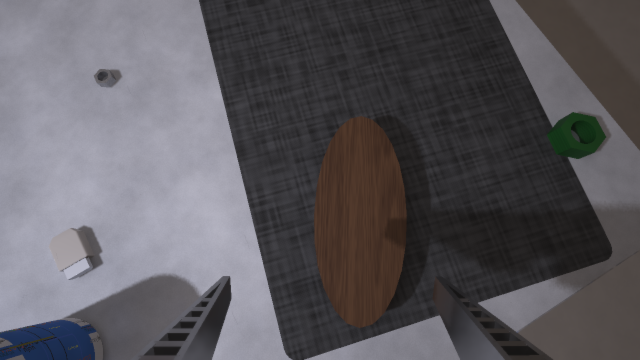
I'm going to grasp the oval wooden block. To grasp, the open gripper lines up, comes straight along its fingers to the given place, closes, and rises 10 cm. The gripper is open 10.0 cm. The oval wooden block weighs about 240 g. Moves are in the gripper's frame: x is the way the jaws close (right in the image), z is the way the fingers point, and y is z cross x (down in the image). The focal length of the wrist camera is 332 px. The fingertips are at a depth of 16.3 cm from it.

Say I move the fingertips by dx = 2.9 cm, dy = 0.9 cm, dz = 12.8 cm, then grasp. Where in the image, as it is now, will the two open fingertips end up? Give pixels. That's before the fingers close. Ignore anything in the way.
[300, 210] and [415, 211]

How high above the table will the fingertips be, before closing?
3.1 cm

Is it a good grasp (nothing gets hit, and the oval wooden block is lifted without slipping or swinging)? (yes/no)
yes

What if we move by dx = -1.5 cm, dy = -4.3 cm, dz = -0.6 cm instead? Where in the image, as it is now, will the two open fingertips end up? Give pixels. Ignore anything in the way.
[187, 207] and [416, 209]

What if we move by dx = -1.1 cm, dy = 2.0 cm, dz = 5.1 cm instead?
[234, 268] and [387, 269]
